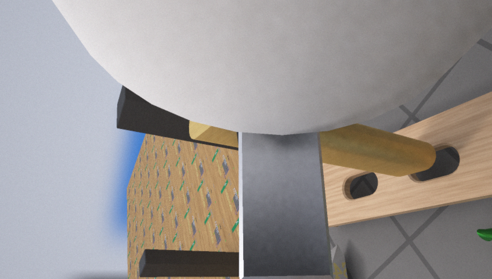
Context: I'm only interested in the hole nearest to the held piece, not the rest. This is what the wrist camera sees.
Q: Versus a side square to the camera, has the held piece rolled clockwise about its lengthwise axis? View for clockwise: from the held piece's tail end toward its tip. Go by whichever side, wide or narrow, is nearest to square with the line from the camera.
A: No
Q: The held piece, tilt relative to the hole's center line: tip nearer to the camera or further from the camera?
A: Further
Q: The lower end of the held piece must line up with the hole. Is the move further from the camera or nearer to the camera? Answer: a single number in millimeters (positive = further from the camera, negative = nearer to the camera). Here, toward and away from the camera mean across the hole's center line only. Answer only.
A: -4
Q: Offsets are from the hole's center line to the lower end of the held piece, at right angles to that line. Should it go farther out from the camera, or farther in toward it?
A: Farther in toward the camera, 4 mm.
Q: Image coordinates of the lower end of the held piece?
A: [410, 159]
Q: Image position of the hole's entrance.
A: [431, 163]
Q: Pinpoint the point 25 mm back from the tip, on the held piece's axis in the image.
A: [377, 152]
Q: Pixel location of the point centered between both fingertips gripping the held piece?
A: [254, 130]
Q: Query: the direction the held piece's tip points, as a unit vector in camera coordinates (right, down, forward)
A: [0.86, 0.17, 0.49]
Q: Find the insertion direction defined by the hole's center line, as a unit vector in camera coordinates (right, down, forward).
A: [0.87, 0.18, 0.45]
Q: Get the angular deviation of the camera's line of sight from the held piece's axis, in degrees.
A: 36
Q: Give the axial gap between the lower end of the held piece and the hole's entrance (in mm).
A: 12
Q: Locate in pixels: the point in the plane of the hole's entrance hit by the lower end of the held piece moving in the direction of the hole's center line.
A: [425, 163]
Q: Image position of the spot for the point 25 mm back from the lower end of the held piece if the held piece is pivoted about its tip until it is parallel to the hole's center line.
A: [376, 152]
